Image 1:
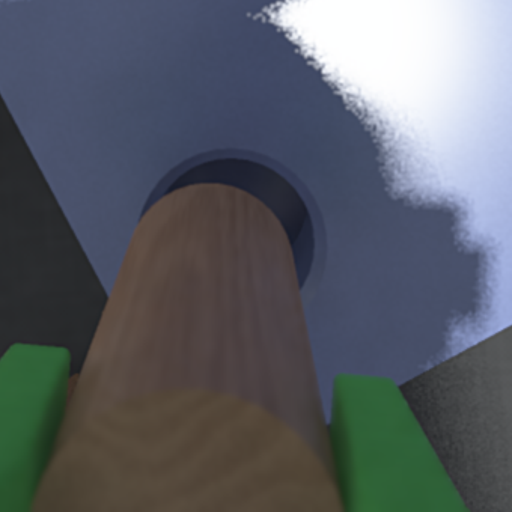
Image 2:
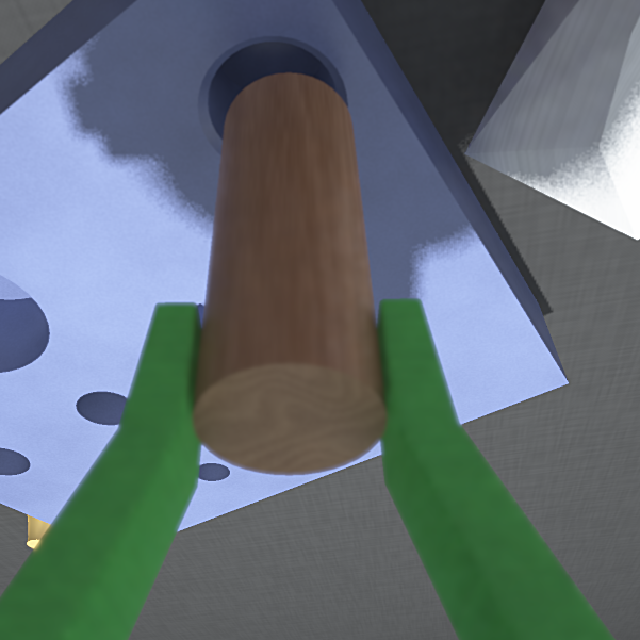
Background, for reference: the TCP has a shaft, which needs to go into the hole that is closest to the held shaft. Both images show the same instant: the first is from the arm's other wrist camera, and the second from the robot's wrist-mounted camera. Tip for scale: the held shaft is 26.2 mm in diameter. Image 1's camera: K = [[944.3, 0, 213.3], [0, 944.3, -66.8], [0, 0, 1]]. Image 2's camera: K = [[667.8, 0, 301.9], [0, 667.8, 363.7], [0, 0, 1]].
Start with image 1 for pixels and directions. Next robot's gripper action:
Swing the shaft's back end 2 degrees left, pivoting on its tip. Move the shaft 2.8 mm right and 1.1 mm closer to the camera. Then slide it straight in.
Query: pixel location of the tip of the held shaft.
(209, 267)
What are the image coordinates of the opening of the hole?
(231, 245)
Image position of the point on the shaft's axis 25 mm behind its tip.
(204, 329)
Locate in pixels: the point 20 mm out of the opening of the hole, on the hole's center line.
(225, 283)
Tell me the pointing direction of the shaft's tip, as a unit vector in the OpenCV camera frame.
[0.02, 0.03, 1.00]
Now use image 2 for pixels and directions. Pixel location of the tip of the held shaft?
(288, 135)
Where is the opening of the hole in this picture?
(273, 111)
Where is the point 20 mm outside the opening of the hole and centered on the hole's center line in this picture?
(275, 166)
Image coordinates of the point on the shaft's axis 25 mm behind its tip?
(289, 212)
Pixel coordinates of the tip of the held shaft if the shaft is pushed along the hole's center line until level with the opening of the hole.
(286, 107)
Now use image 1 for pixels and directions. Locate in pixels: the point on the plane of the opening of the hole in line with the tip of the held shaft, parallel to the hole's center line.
(213, 248)
